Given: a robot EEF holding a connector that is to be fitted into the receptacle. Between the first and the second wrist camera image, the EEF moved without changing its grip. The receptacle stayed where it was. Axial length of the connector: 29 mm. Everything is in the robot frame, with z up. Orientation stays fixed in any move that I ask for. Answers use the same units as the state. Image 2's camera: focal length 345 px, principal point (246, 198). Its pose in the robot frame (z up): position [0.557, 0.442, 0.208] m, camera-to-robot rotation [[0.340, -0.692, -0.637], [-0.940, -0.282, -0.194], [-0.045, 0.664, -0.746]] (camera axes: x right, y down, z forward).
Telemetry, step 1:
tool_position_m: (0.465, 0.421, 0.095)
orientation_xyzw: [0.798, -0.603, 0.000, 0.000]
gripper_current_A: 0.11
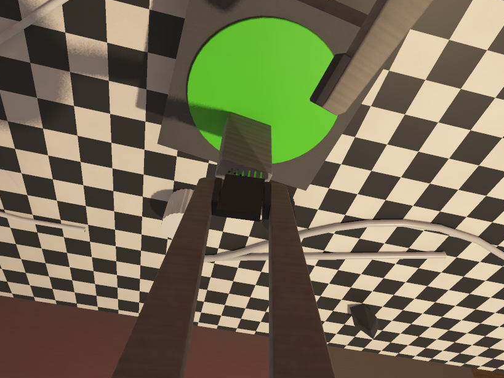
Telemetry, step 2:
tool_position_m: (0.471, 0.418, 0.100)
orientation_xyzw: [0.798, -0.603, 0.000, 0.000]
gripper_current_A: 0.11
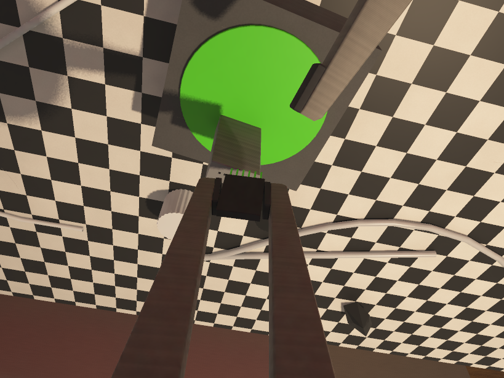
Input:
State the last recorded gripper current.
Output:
0.11 A
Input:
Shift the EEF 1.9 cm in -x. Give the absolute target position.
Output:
(0.452, 0.418, 0.100)
